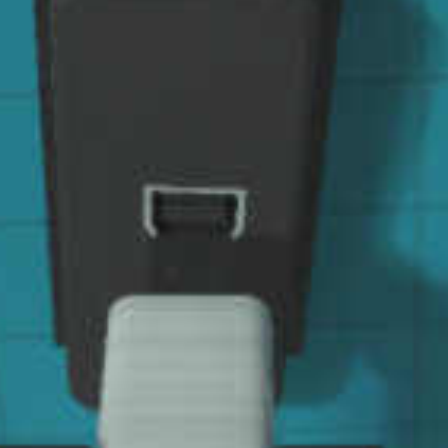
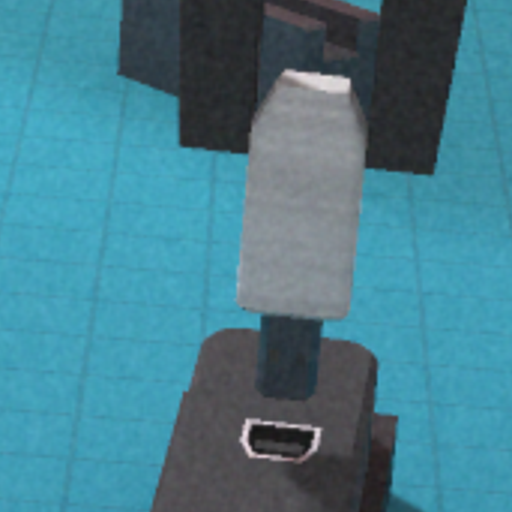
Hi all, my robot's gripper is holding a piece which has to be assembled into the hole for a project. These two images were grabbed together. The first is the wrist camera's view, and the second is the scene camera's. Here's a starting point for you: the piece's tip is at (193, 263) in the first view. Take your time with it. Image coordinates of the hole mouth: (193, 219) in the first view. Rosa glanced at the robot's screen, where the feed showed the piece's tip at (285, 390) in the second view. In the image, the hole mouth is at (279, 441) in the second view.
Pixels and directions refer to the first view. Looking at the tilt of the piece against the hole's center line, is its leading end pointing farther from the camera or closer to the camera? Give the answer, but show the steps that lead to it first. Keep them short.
If it were straight, the piece would be seen about 49° from end-on
It's seen about 39° from end-on
Its tail end leans 49 - 39 = 10° closer to the camera, so its leading end points farther from the camera
Final answer: farther
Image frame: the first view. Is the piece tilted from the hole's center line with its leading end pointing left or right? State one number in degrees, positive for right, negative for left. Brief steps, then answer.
Leading end at (193, 263)
20 mm back along its center line: (188, 403)
If it were straight, that would be at (185, 429)
The difference has a component of 2.2 px right
At about 11.17 px/mm, that's 2.2 / 11.17 = 0.2 mm
Its tail end leans asin(0.2 / 20) = 1° that way, so its leading end points left
Final answer: -1
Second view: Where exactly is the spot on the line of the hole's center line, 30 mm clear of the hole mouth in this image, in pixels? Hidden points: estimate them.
(293, 236)
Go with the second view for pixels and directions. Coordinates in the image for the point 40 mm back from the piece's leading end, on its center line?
(314, 90)
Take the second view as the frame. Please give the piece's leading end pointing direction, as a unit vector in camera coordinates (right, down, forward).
[-0.11, 0.89, 0.43]
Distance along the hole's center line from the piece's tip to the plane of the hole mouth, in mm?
7.0 mm
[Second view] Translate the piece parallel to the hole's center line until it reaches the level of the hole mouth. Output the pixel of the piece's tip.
(281, 436)
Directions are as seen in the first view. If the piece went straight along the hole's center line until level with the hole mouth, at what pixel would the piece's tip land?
(195, 211)
